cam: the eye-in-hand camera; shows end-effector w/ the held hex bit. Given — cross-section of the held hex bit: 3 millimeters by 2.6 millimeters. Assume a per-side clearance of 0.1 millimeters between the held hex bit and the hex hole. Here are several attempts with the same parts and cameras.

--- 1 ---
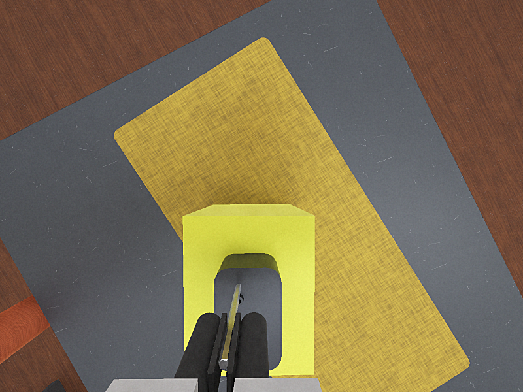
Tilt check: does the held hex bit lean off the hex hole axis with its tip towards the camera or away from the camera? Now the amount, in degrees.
6.1° away

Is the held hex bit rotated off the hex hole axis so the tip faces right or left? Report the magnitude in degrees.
0.0°

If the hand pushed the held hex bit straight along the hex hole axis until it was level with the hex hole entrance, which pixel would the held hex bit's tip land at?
(238, 285)

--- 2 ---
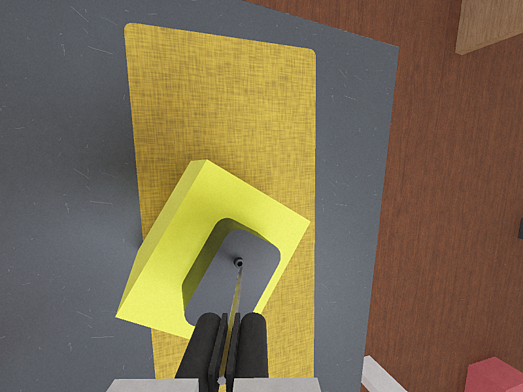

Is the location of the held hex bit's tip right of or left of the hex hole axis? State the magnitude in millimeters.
0.1 mm right

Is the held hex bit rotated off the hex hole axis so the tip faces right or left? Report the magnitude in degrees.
19.7° right

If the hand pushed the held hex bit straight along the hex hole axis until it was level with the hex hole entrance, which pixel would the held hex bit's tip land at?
(240, 266)

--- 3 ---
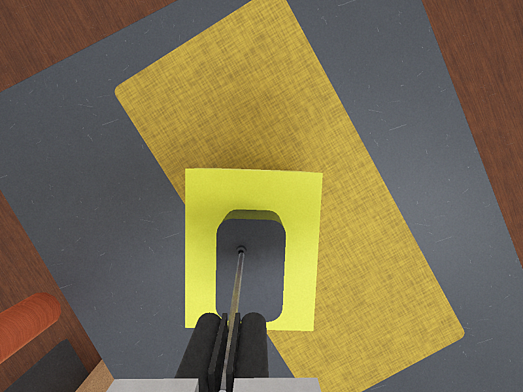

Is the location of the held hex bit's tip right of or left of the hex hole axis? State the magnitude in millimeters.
0.6 mm right

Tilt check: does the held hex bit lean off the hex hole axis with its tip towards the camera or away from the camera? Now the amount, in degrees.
9.6° towards

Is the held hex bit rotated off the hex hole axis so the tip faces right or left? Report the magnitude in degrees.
2.0° left

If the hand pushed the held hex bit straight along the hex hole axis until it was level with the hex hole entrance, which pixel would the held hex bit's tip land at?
(241, 254)

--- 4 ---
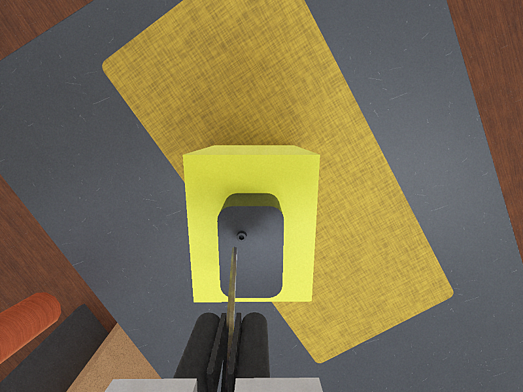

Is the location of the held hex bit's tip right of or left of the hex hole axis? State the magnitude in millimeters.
2.7 mm left

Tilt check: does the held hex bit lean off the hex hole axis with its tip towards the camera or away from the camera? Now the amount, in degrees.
5.3° towards

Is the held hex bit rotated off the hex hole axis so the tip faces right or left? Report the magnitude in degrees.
4.2° left

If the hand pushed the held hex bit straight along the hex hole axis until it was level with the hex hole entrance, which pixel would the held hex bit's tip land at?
(236, 241)

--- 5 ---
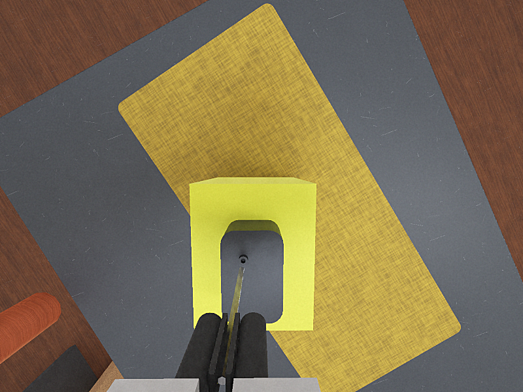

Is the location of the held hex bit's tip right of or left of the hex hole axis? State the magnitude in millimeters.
0.0 mm

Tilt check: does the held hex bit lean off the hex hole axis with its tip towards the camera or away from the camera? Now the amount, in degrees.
0.0°

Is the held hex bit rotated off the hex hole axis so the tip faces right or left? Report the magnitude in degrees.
0.0°

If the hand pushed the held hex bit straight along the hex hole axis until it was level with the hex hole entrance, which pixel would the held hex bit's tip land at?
(243, 261)

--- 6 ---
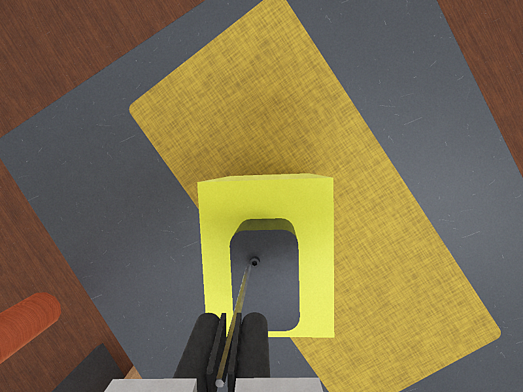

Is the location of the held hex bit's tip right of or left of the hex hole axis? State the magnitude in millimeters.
2.7 mm left

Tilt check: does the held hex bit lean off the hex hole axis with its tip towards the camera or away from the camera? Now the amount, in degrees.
1.7° towards

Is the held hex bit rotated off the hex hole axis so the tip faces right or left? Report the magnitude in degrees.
0.6° left

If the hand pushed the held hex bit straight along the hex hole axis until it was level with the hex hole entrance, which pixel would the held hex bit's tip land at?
(249, 265)

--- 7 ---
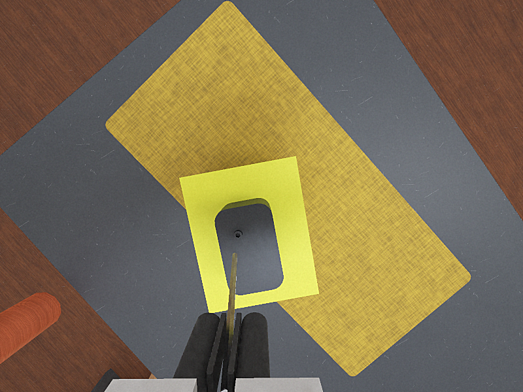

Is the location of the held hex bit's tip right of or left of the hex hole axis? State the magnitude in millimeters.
1.7 mm right

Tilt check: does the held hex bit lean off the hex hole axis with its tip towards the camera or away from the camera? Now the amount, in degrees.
8.3° towards

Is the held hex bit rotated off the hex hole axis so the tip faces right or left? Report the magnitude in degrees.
6.0° left

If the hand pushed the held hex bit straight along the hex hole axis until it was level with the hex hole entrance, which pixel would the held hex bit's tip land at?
(239, 240)

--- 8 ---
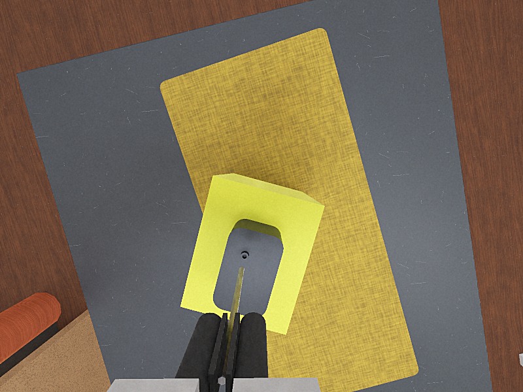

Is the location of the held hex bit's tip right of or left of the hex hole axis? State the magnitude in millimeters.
0.2 mm right

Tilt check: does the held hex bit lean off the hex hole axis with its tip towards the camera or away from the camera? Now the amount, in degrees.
0.0°

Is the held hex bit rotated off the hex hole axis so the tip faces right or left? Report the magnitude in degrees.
1.6° left

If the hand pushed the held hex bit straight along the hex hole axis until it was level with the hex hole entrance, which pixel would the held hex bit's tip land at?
(245, 251)
